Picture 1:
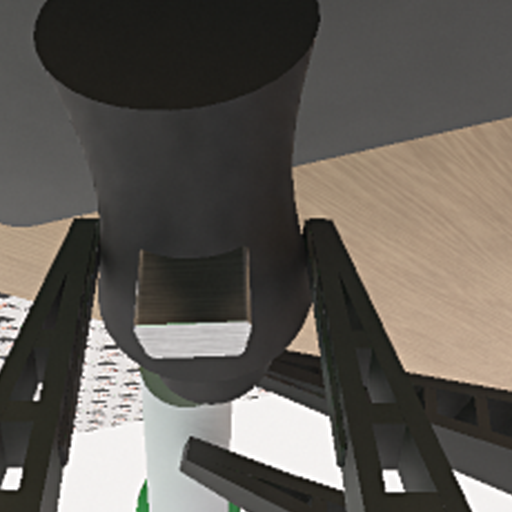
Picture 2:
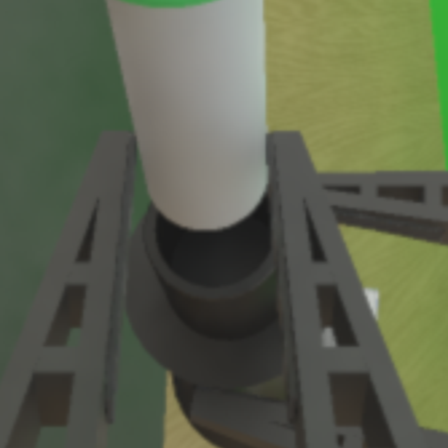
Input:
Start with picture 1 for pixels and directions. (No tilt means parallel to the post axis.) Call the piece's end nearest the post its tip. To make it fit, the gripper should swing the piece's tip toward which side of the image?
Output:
Left
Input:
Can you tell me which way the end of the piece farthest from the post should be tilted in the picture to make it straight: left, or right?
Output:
Right
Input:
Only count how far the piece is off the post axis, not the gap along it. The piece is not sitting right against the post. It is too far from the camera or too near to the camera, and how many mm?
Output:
Too near to the camera, by 1.8 mm.
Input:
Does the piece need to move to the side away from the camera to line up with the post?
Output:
Yes
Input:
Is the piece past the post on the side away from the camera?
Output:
No
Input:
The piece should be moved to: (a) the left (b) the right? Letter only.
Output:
a
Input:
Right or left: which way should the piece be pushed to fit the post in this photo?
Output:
It should be pushed to the left.
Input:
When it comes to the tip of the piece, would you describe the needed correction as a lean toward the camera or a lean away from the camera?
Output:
Toward
